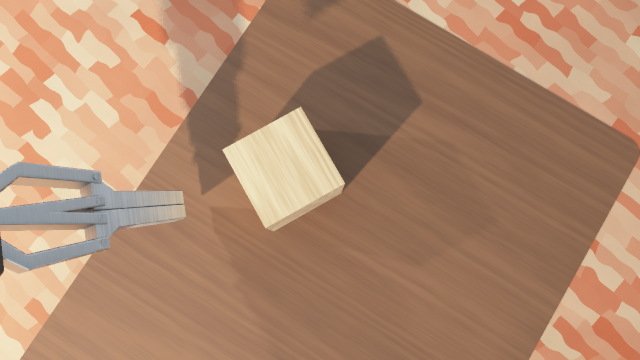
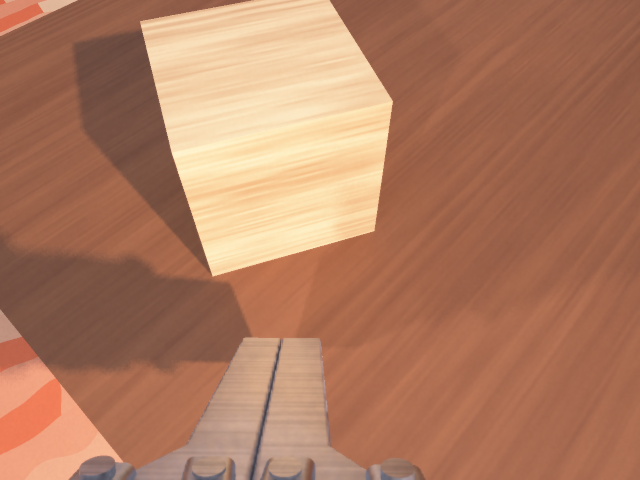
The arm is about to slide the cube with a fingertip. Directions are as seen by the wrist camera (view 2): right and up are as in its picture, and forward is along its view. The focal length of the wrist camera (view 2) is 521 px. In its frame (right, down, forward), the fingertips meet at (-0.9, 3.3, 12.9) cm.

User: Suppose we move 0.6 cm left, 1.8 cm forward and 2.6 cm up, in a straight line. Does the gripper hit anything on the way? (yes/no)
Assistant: no
